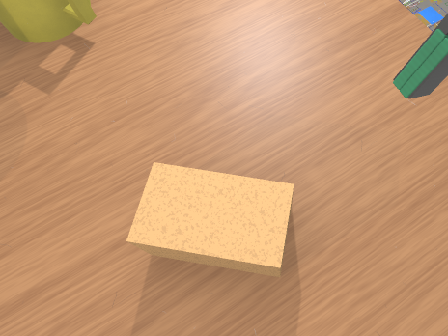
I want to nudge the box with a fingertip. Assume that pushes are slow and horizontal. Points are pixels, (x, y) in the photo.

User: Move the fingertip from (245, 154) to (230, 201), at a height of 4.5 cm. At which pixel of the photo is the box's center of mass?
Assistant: (218, 221)

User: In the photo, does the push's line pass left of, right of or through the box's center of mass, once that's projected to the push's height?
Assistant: Right of it

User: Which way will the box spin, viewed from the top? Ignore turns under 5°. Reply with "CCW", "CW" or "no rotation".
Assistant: CW
